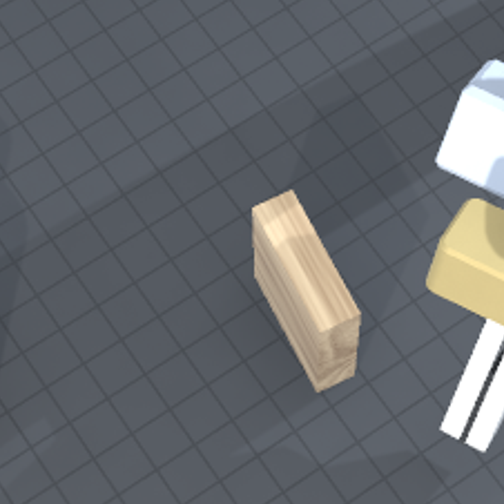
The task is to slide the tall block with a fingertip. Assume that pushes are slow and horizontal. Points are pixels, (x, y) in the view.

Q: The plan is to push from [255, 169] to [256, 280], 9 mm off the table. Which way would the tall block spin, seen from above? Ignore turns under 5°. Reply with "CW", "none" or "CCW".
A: CCW
